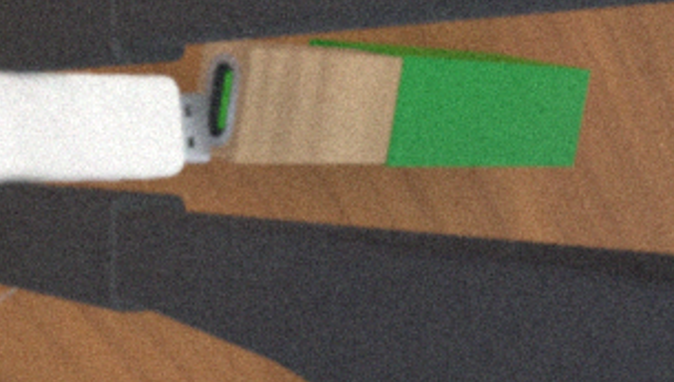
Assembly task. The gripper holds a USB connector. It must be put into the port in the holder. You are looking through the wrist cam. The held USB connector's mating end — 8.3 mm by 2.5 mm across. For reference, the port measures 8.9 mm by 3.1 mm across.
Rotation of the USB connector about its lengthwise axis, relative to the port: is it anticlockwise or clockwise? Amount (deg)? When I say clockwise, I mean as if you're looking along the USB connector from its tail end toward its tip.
Anticlockwise, 18 deg
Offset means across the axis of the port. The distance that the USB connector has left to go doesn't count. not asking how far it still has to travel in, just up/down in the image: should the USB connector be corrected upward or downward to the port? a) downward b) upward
b
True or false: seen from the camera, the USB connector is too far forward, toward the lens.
False
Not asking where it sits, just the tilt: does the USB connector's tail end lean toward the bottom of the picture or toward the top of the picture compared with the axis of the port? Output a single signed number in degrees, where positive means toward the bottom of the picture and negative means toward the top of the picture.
1
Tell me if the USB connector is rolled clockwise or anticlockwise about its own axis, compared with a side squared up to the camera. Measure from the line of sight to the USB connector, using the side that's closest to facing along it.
Anticlockwise
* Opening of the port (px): [220, 99]
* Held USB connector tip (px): [201, 127]
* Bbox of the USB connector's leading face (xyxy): [191, 92, 211, 163]
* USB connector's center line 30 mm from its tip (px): [2, 127]
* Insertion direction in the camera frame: [0.77, 0.02, 0.64]
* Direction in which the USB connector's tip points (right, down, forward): [0.77, 0.00, 0.64]
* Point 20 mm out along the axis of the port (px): [93, 94]
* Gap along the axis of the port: 1 mm
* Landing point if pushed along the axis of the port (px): [207, 128]
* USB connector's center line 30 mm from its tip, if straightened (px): [2, 123]
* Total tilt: 1 deg
